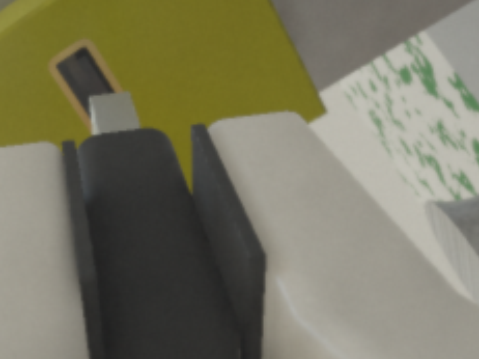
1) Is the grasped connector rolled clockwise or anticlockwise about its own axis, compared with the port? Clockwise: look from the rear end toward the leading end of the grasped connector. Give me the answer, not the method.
Clockwise
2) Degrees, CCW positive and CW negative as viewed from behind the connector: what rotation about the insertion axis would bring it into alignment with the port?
27°
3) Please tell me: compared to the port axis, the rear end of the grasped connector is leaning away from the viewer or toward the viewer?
Away
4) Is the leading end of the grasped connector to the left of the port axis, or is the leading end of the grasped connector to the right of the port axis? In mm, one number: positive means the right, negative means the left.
+0.6
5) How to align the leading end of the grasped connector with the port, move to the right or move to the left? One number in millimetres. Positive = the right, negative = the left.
-0.6
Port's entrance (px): (94, 92)
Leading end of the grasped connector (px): (113, 142)
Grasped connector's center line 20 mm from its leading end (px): (136, 236)
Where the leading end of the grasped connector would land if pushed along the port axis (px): (97, 86)
